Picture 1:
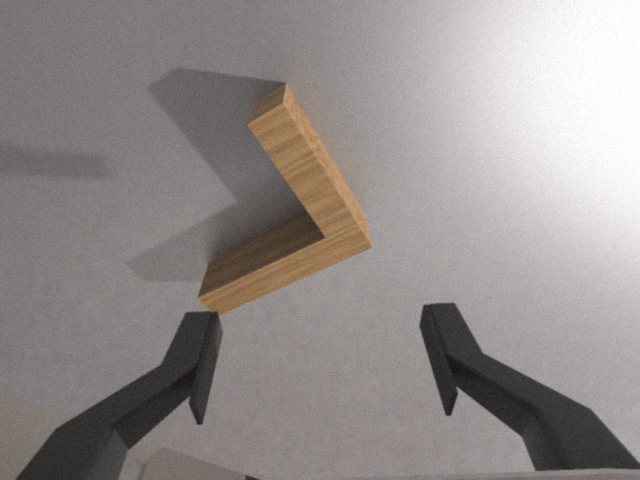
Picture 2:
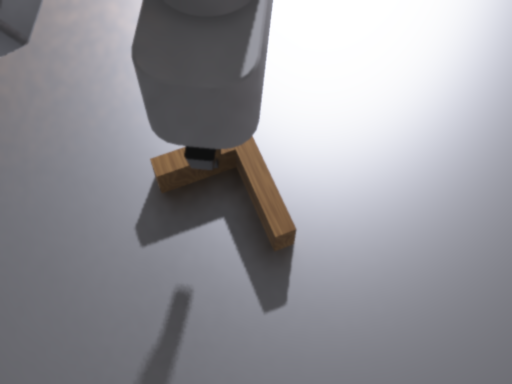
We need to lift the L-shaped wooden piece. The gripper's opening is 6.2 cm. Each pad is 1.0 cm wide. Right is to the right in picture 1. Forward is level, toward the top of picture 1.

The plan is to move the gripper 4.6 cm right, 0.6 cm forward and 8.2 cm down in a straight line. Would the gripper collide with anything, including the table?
Yes
